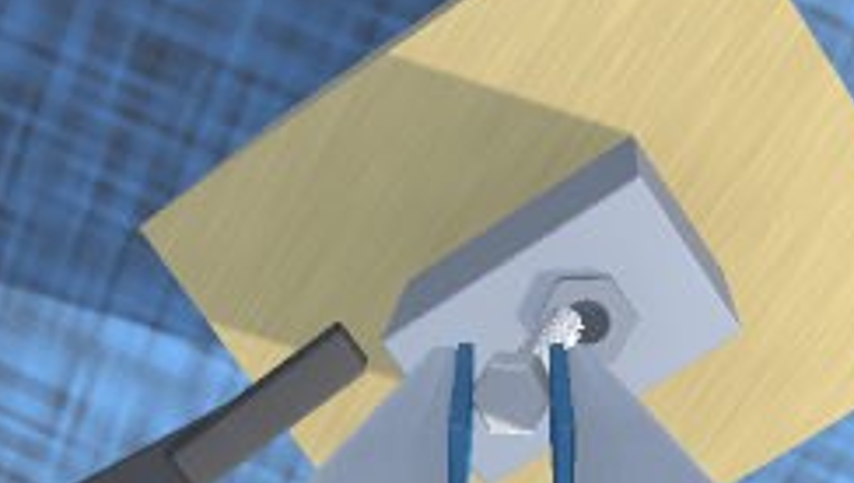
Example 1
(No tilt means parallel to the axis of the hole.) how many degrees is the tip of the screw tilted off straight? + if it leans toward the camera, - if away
+2°

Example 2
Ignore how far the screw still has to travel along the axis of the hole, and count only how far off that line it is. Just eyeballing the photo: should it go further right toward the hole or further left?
It should go further right.

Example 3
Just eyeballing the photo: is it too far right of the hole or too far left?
It's too far left.

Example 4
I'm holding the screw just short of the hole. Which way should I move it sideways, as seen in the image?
Right.

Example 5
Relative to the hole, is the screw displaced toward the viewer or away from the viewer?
Toward the viewer

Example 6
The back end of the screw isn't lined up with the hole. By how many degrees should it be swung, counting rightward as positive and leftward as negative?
+12°
